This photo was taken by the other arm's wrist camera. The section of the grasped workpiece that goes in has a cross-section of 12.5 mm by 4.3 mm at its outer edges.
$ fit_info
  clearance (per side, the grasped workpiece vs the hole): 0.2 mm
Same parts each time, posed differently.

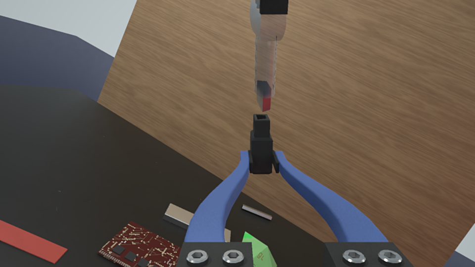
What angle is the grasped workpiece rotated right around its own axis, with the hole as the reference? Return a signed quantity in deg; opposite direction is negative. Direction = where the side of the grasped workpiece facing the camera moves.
+10
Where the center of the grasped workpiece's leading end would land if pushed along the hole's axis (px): (263, 121)

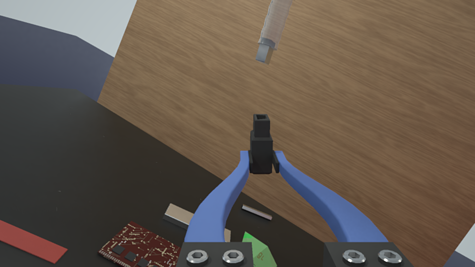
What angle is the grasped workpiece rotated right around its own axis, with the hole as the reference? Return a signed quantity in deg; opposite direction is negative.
-21
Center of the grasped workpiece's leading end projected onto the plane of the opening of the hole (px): (261, 117)

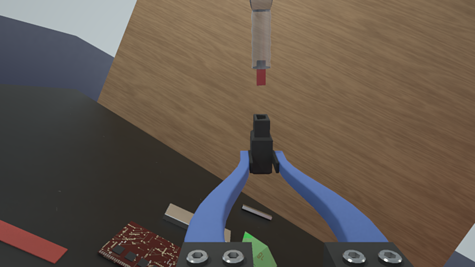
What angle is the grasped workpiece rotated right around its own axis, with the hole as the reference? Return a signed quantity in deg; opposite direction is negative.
-4
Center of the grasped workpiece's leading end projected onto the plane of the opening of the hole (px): (260, 119)

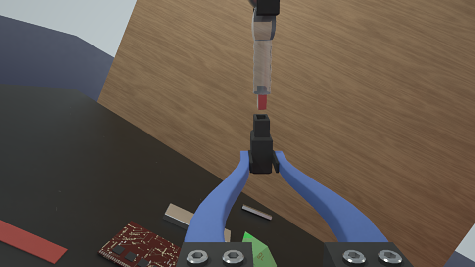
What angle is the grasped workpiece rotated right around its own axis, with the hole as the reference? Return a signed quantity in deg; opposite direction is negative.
0
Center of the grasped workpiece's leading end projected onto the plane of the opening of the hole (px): (261, 116)

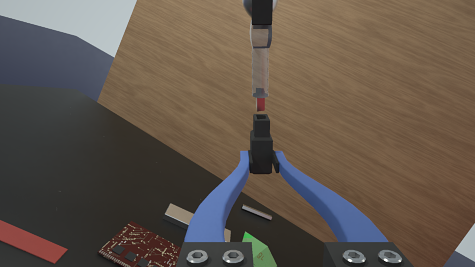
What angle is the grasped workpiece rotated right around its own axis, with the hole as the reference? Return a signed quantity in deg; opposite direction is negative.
0
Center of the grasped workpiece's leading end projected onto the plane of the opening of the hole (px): (260, 111)

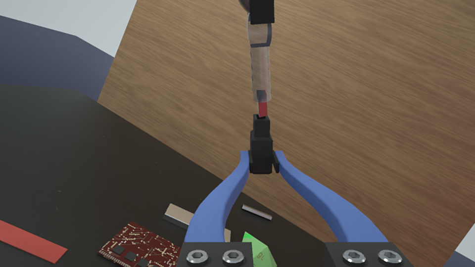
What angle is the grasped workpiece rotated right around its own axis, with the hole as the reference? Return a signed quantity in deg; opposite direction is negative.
0
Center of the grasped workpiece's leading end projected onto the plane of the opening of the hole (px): (262, 118)

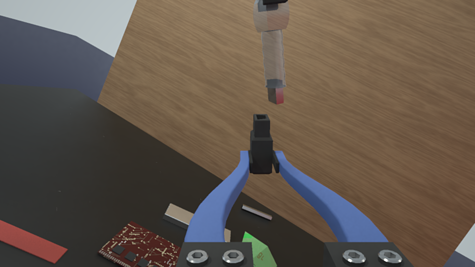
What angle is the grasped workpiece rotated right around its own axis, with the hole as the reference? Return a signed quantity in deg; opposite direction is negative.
+13
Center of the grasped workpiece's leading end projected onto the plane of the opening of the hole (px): (276, 119)
